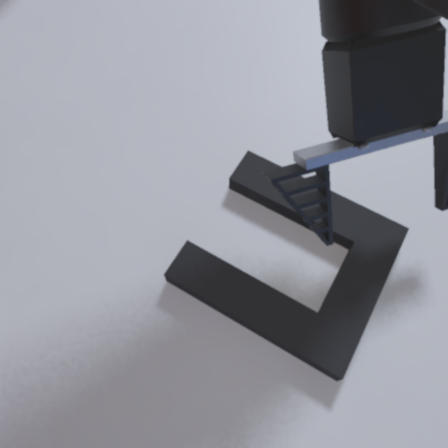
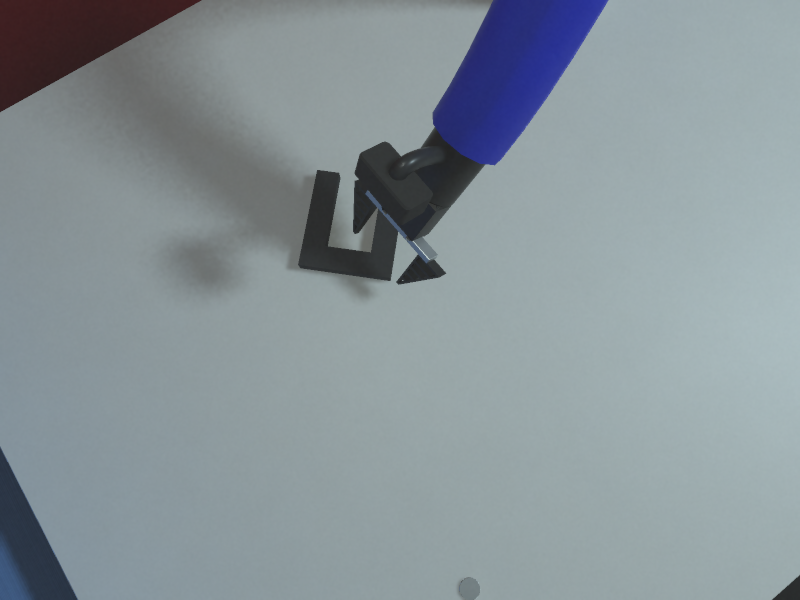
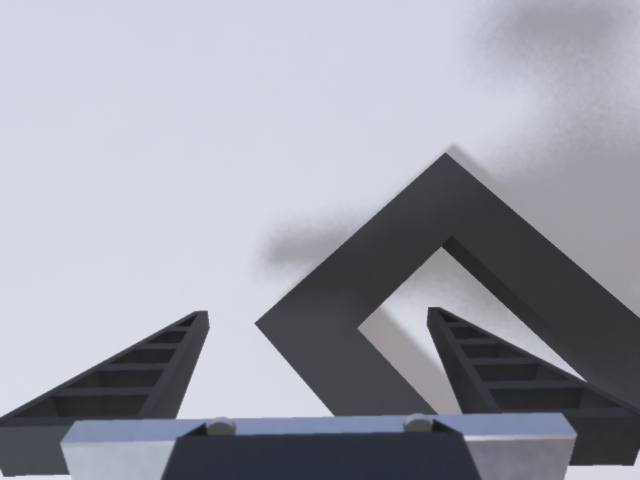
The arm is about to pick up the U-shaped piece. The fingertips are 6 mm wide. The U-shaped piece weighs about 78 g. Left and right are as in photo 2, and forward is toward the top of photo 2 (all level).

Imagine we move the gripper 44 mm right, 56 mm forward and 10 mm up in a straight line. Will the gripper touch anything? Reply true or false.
false
